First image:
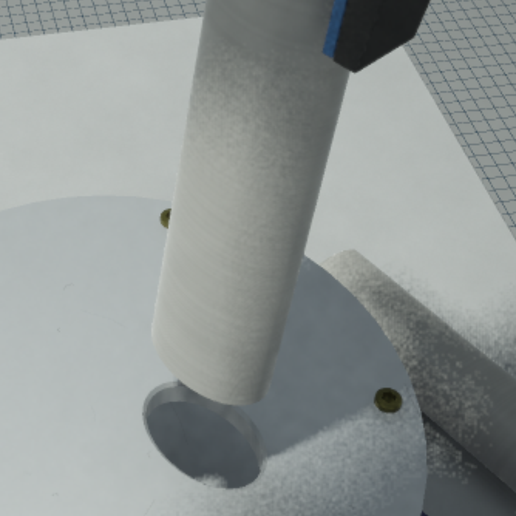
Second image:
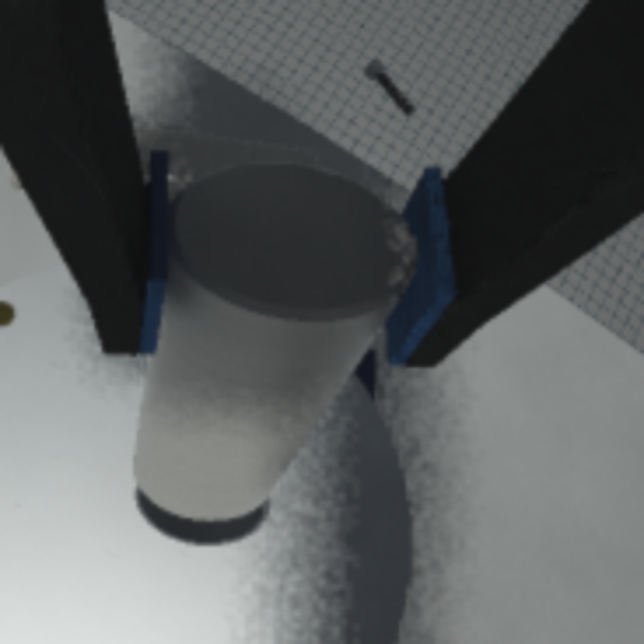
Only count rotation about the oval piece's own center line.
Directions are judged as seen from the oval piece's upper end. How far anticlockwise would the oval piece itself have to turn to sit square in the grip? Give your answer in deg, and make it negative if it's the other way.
+6
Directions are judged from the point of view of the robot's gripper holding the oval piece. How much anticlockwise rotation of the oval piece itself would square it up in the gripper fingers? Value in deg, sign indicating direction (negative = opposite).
+6
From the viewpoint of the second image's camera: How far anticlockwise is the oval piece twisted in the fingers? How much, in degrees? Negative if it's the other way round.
-6
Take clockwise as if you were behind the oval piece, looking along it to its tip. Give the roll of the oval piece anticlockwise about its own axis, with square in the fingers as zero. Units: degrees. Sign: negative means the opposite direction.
-6
